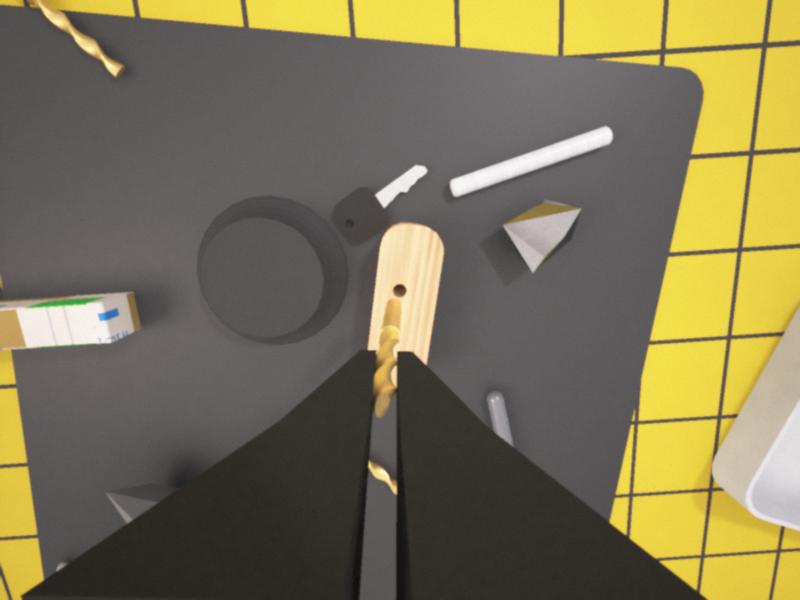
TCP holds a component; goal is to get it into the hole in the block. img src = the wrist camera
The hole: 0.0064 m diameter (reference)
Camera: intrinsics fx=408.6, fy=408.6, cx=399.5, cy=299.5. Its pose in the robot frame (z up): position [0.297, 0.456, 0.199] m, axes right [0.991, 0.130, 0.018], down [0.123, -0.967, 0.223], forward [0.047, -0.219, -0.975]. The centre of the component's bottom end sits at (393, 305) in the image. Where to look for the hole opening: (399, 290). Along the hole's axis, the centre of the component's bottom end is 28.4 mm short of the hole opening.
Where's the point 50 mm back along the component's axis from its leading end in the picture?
(387, 357)

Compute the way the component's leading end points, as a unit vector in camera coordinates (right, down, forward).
[0.02, -0.26, 0.97]

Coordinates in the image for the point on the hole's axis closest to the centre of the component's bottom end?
(401, 305)

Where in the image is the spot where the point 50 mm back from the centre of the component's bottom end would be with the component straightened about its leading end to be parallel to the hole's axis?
(394, 351)

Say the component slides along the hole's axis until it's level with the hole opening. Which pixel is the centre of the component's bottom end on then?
(393, 290)

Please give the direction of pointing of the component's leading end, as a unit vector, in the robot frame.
[0.03, 0.04, -1.00]

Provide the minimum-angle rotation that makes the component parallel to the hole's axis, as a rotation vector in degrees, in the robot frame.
[-2, 2, 0]

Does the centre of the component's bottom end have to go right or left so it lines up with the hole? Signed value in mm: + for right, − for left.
2.8

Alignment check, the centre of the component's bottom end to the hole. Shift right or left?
right

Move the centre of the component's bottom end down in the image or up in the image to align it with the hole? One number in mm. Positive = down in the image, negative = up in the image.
0.2

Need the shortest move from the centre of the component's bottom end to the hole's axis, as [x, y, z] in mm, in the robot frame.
[2.8, 0.2, 0.0]

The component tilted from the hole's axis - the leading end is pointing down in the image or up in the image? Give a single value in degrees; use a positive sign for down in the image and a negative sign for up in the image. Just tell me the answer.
-1.9

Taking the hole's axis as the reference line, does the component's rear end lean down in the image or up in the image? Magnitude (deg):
down, 1.9°

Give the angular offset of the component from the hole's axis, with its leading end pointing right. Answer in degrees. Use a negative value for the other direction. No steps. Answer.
2.0

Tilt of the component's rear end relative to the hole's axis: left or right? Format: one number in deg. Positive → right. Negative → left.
-2.0

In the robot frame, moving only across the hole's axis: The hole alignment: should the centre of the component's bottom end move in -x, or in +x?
+x

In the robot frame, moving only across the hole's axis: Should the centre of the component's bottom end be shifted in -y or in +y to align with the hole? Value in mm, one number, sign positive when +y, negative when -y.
0.2

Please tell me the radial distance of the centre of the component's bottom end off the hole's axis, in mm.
2.8 mm

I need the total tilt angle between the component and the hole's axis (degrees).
2.8°
